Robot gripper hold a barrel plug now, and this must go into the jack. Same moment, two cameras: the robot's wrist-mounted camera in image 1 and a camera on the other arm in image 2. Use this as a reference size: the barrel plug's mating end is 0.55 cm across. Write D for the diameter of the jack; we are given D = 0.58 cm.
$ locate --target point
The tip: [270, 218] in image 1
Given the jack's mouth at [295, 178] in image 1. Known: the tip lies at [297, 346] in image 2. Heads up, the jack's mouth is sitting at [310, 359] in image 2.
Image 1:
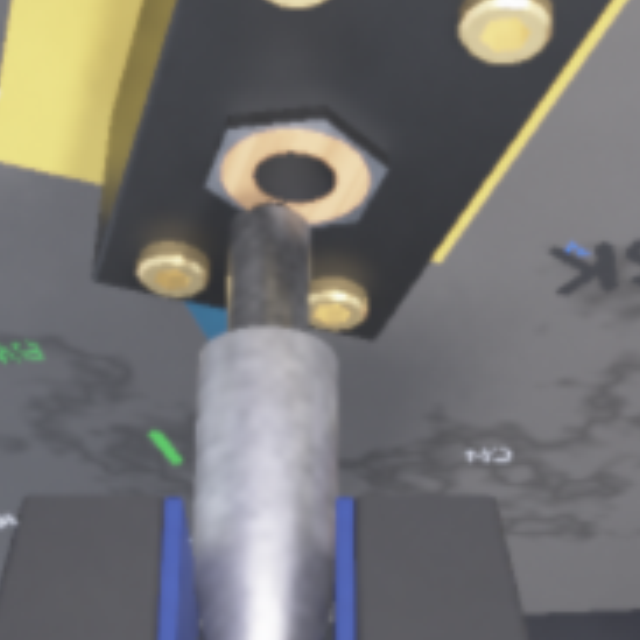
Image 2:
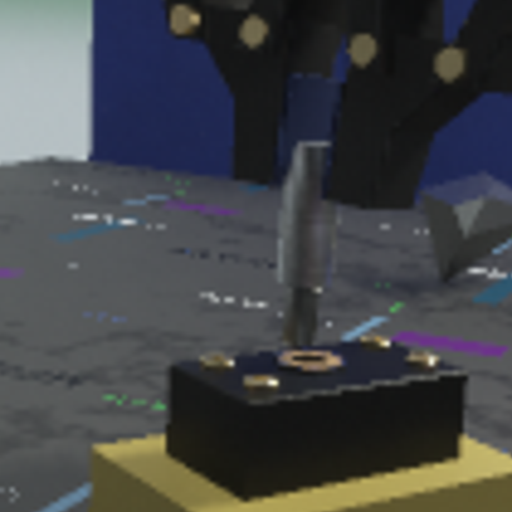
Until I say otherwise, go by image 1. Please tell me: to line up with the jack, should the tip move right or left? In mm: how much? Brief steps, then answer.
Tip at [270, 218], jack at [295, 178]
Gap along the axis ≈ 2.2 mm
Pushed straight in, it lands at [272, 191]
Its miss has a component of 22.1 px left
Scale that way ≈ 14.75 px/mm
Offset = 22.1 / 14.75 = 1.5 mm
Final answer: Right, 1.5 mm
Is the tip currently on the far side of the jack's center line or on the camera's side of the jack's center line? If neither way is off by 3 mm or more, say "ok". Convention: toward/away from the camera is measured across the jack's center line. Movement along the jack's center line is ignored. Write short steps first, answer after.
Image 1: tip at [270, 218], jack at [295, 178]
Image 2: tip at [297, 346], jack at [310, 359]
Let g be the gap along the axis, d the offset away from image 1's camera, and s the offset to the right in image 1
s ≈ -1.5 mm
In image 1 it looks 2.8 mm out along the axis: 0.8 g + 0.6 d + 0.01 s = 2.8
In image 2 it looks 2.0 mm out along the axis: 0.96 g - 0.2 d - 0.17 s = 2.0
Solving: g = 2.2 mm, d = 1.8 mm
Final answer: ok
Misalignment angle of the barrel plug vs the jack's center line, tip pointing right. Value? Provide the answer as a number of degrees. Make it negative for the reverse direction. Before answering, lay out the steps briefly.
Tip at [270, 218]
20 mm back along its center line: [266, 488]
If it were straight, that would be at [250, 486]
The difference has a component of 15.5 px right
At about 15.8 px/mm, that's 15.5 / 15.8 = 1.0 mm
Its rear end leans asin(1.0 / 20) = 3° that way, so its tip points left
Final answer: -3
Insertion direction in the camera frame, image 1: [0.05, -0.94, 0.33]
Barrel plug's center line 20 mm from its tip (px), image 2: [308, 226]
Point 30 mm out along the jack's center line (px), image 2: [322, 176]
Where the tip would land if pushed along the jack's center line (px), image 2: [296, 359]
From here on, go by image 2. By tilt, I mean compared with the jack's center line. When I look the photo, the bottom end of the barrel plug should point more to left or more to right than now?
right
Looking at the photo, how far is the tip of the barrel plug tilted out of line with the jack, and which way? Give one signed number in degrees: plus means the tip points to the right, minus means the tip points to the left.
-2°
